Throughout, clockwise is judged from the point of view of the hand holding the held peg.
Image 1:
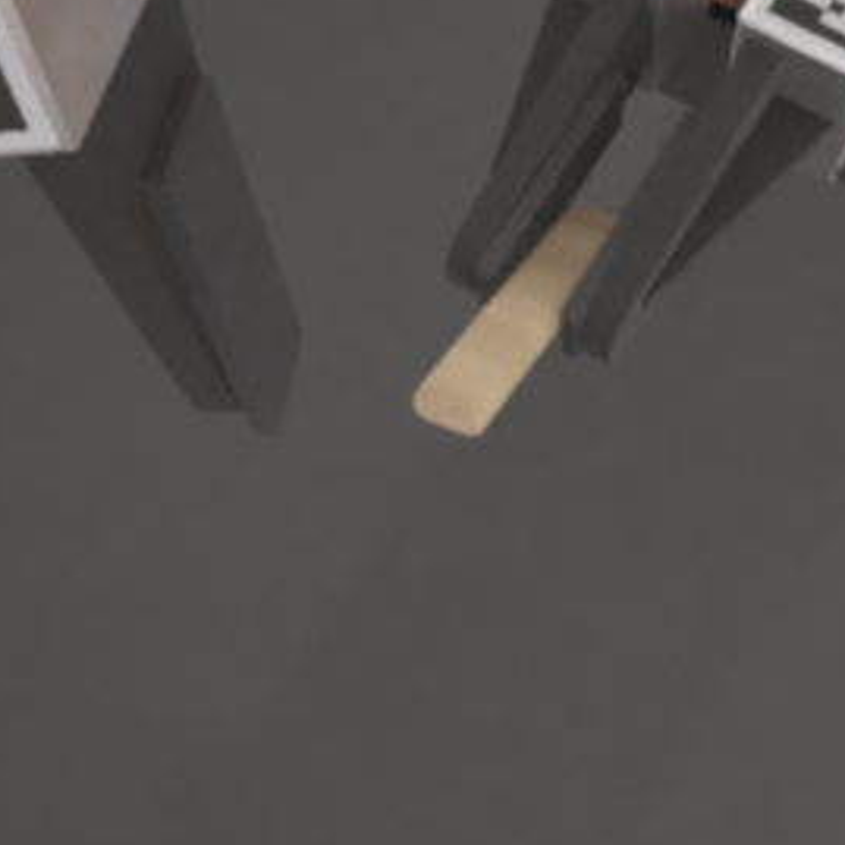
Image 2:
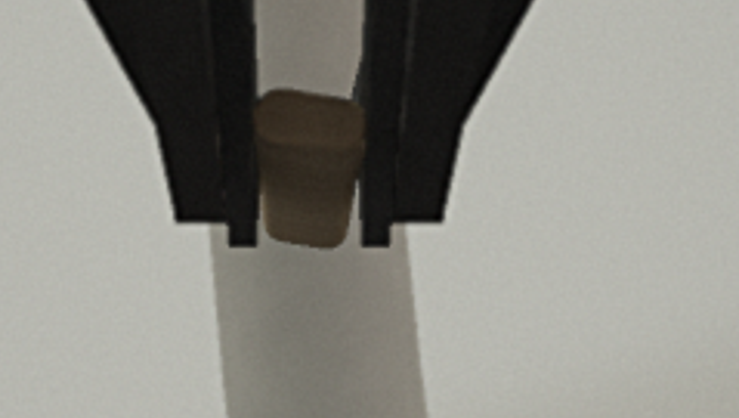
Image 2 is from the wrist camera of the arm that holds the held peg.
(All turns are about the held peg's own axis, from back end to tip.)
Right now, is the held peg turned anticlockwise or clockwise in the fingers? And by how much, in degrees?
clockwise, 9.9°
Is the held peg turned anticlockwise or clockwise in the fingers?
clockwise
